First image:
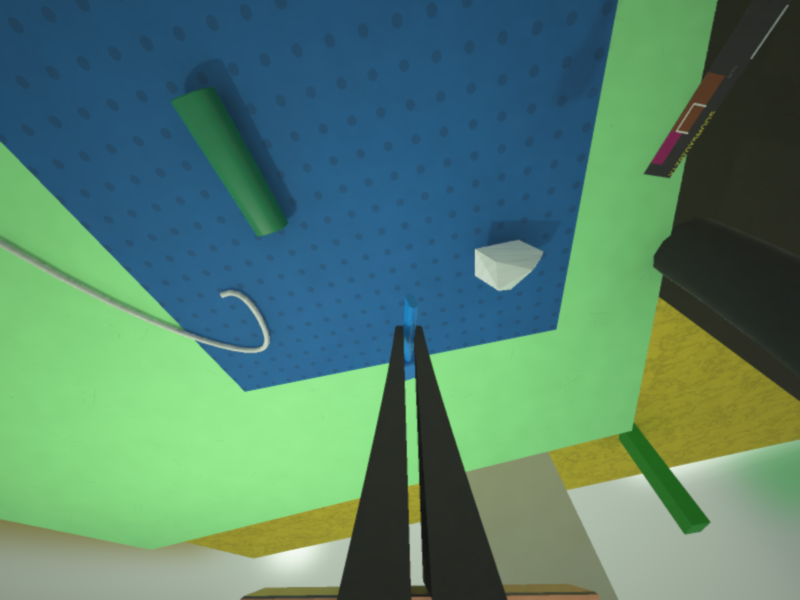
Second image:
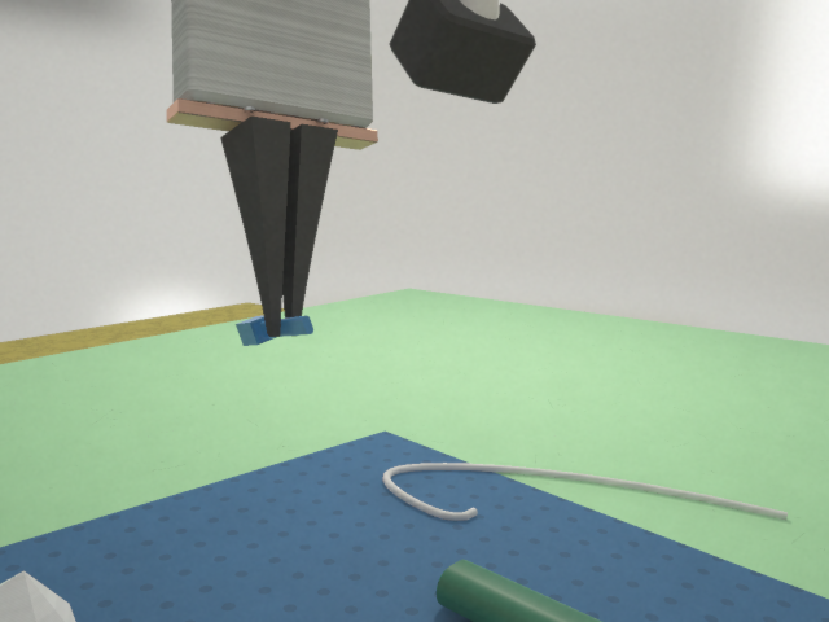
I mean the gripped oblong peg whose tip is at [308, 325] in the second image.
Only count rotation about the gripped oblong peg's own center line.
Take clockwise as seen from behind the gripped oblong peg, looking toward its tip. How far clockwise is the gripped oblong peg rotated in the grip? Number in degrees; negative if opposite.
19

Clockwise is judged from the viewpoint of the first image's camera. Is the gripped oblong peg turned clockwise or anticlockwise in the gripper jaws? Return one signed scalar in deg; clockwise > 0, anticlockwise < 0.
-19

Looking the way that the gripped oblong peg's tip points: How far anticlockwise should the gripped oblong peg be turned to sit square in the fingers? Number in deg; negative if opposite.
19

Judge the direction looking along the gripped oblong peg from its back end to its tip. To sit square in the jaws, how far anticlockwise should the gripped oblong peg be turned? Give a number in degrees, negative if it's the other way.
19
